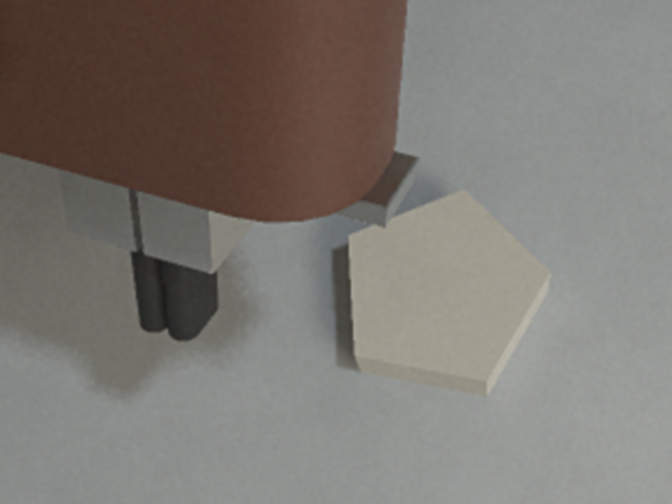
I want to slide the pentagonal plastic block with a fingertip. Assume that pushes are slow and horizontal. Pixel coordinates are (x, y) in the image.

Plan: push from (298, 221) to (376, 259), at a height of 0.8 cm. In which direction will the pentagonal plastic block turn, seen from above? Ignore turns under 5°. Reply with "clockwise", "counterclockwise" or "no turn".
no turn
